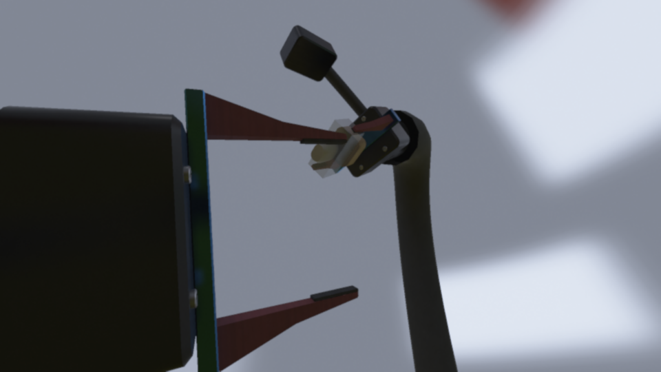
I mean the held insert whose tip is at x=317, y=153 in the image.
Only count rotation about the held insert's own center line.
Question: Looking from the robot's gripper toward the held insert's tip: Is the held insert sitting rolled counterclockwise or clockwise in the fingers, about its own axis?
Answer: clockwise
